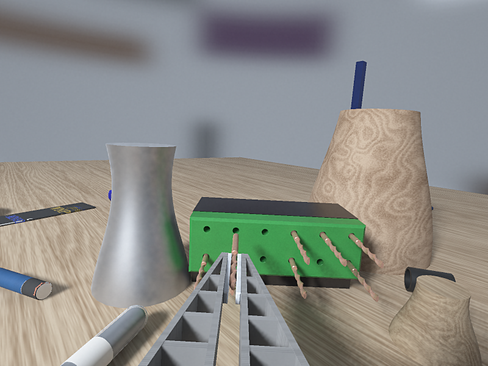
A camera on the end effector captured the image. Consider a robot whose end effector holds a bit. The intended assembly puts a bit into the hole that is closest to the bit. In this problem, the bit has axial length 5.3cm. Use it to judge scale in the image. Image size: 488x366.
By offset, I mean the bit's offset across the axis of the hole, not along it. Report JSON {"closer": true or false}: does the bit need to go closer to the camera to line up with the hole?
{"closer": false}
